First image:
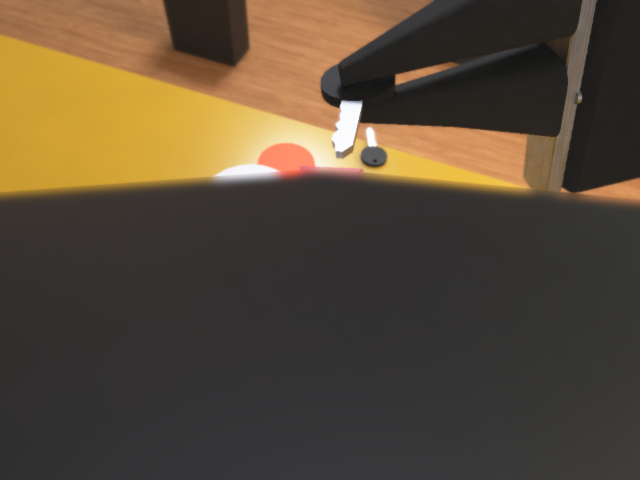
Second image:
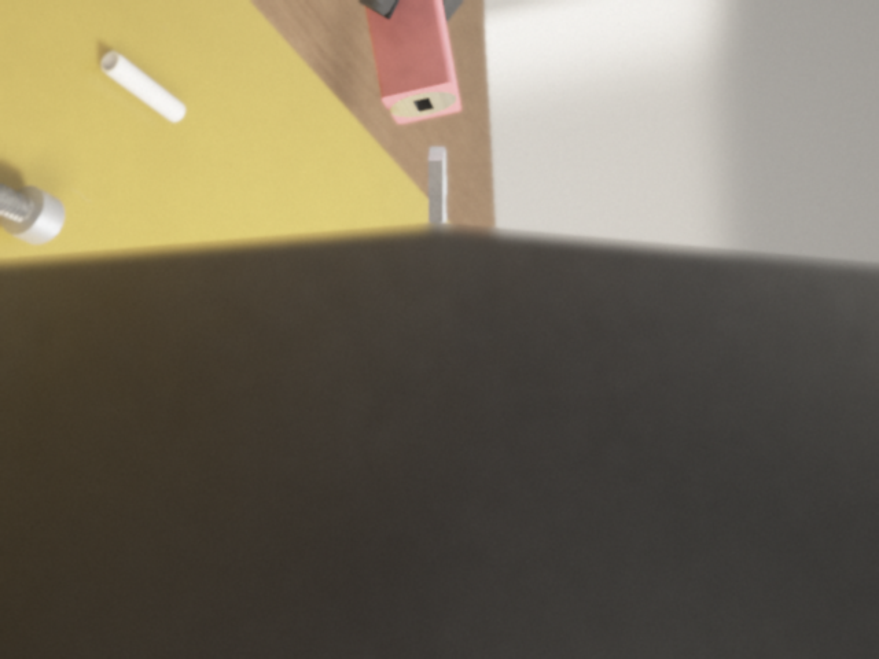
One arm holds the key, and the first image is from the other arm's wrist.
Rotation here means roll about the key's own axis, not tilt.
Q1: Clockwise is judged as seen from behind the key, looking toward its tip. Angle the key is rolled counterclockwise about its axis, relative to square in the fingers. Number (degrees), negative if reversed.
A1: +6
